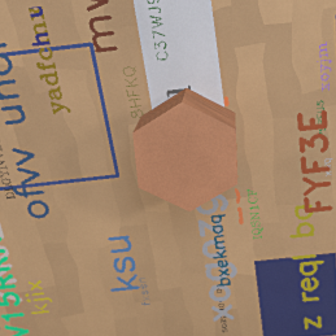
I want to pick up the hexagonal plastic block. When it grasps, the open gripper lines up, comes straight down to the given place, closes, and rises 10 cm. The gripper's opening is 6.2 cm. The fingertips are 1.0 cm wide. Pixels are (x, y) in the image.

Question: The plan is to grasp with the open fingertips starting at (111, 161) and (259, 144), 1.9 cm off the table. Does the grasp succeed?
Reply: Yes
